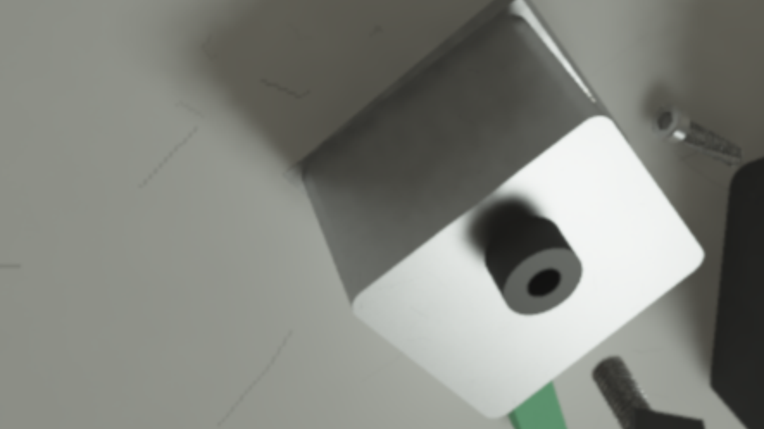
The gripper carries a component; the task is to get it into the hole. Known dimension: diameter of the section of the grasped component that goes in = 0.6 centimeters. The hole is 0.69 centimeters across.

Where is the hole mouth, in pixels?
x=544, y=282

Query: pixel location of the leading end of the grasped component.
x=606, y=367

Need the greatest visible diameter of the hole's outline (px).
38

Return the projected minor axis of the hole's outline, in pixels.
25

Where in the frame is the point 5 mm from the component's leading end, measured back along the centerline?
x=620, y=390

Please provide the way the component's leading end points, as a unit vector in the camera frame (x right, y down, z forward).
[-0.44, -0.56, 0.70]

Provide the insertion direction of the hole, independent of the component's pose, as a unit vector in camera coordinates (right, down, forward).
[-0.45, -0.53, 0.72]

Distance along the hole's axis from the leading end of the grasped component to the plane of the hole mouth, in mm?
25.5 mm

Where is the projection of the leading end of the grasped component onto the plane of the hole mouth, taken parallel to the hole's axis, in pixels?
x=544, y=267

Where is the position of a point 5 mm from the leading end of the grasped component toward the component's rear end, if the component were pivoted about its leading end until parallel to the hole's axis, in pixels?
x=620, y=389

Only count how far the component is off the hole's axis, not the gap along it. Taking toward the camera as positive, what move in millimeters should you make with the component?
-3.6 mm

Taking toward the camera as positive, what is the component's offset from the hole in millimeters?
3.6 mm

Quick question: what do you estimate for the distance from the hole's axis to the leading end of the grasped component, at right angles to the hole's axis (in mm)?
4.0
